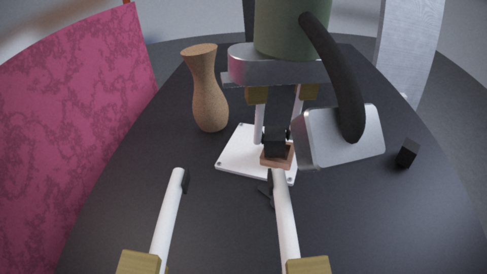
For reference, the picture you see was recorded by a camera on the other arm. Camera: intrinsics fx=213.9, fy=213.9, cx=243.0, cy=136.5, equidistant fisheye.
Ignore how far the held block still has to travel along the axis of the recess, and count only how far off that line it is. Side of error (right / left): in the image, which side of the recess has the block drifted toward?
Left
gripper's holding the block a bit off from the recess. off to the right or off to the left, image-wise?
to the left
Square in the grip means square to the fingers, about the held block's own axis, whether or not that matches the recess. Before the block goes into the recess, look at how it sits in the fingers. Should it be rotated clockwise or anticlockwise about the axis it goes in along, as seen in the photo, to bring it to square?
It should be rotated anticlockwise.
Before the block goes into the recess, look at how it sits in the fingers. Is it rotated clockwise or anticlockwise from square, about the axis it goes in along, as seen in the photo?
It's rotated clockwise from square.
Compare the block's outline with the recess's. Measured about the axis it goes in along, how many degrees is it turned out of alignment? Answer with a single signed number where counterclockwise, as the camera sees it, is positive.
+12 degrees
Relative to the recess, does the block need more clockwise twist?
Yes.
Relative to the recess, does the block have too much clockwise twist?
No.
